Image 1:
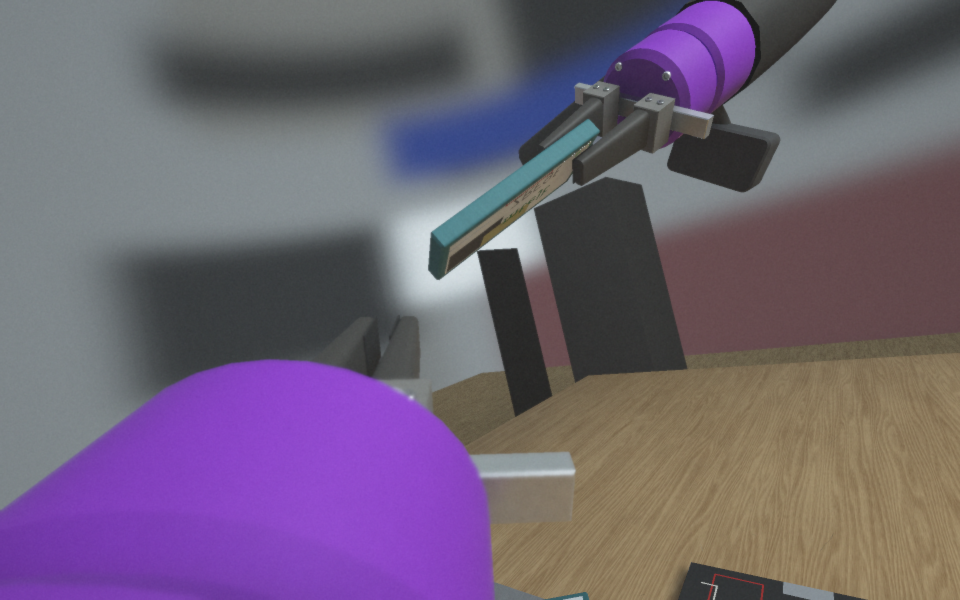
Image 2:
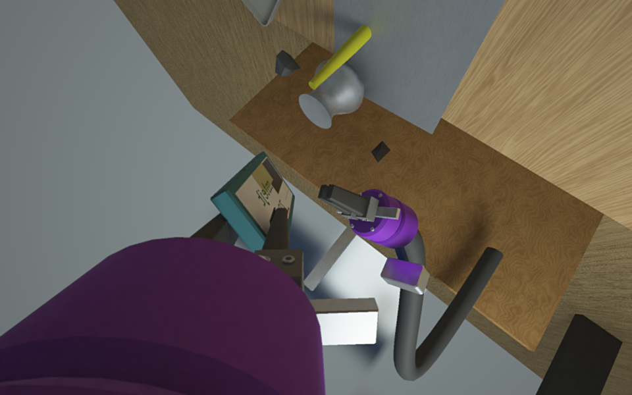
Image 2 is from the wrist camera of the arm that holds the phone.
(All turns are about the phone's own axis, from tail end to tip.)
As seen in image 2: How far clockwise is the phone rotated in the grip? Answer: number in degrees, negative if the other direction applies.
-30.9
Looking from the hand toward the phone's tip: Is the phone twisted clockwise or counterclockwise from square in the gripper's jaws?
Counterclockwise
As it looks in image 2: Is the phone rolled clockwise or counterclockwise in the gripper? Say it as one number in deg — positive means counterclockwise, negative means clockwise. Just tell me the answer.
30.9
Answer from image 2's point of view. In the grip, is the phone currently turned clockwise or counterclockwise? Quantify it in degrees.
Counterclockwise, 30.9°
